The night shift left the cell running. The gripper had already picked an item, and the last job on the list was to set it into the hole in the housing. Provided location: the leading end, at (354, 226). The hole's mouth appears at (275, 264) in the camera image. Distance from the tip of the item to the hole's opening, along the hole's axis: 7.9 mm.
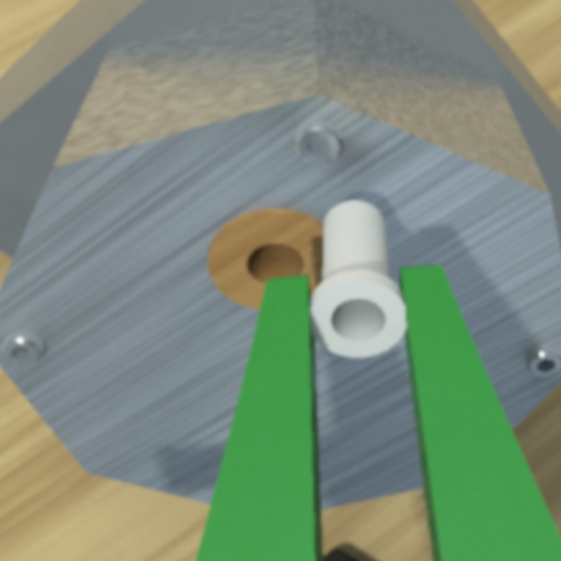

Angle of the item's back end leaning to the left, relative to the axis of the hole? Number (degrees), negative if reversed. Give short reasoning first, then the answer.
Leading end at (354, 226)
10 mm back along its center line: (356, 271)
If it were straight, that would be at (359, 277)
The difference has a component of 2.9 px to the left
At about 7.52 px/mm, that's 2.9 / 7.52 = 0.4 mm
Its back end leans asin(0.4 / 10) = 2° that way, so its leading end points to the right
Answer: +2

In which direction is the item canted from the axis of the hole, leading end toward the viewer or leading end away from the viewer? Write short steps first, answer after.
If it were straight, the item would be seen about 42° from end-on
It's seen about 36° from end-on
Its back end leans 42 - 36 = 6° toward the viewer, so its leading end points away from the viewer
Answer: Away

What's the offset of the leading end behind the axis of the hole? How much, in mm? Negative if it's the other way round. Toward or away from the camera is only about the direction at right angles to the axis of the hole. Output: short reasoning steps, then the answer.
Leading end at (354, 226), hole at (275, 264)
Gap along the axis ≈ 7.9 mm
Pushed straight in, it lands at (351, 191)
Its miss has a component of 70.7 px toward the viewer
Scale that way ≈ 4.78 px/mm
Offset = 70.7 / 4.78 = 14.8 mm
Answer: -14.8

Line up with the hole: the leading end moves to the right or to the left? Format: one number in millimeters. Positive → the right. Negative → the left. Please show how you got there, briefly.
Leading end at (354, 226), hole at (275, 264)
Gap along the axis ≈ 7.9 mm
Pushed straight in, it lands at (351, 191)
Its miss has a component of 77.3 px to the right
Scale that way ≈ 6.3 px/mm
Offset = 77.3 / 6.3 = 12.3 mm
Answer: -12.3

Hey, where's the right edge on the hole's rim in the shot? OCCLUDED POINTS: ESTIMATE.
(303, 263)

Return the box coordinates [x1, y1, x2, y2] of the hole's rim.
[246, 243, 303, 285]

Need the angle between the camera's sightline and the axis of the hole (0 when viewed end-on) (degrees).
45

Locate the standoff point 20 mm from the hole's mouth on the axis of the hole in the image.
(270, 368)

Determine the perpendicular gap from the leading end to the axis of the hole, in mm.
19.2
